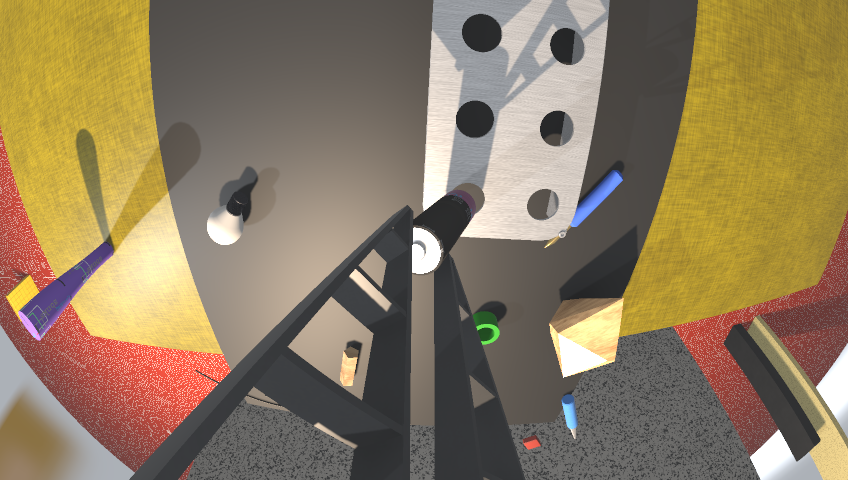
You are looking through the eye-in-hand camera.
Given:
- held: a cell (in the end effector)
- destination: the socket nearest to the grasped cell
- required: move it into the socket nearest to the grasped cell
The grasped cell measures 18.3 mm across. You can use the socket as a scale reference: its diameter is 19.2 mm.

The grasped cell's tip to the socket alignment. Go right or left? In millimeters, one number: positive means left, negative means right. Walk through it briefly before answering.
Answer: Leading end at (458, 207), socket at (467, 199)
Gap along the axis ≈ 8.5 mm
Pushed straight in, it lands at (457, 200)
Its miss has a component of 10.0 px left
Scale that way ≈ 1.88 px/mm
Offset = 10.0 / 1.88 = 5.3 mm
So: -5.3
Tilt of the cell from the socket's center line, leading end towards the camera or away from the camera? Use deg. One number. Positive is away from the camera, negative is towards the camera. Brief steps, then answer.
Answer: Leading end at (458, 207)
50 mm back along its center line: (429, 237)
If it were straight, that would be at (468, 261)
The difference has a component of 27.3 px towards the camera
At about 2.26 px/mm, that's 27.3 / 2.26 = 12.1 mm
Its tail end leans asin(12.1 / 50) = 14° that way, so its leading end points away from the camera
So: 14
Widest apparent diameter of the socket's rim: 36 px
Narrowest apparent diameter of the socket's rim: 33 px
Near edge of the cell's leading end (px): (455, 189)
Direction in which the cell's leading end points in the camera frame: [0.31, -0.31, 0.90]
